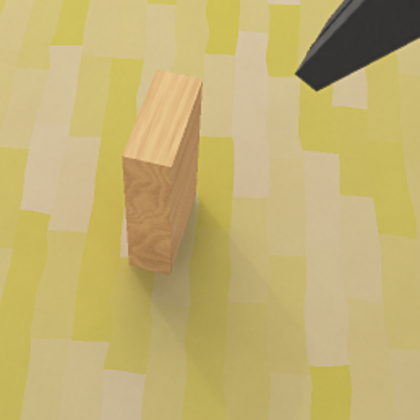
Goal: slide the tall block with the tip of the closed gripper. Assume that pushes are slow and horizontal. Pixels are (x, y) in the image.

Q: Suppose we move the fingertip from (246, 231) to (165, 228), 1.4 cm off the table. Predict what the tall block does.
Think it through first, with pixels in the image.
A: In the image, it goes mostly left.
The center of mass is at (163, 177). Projected to the push's height, it's at (163, 207).
The push's line passes below the center of mass.
Pushing left, below the center of mass, turns it clockwise.
Answer: It slides, and turns clockwise by about 20° (seen from above).
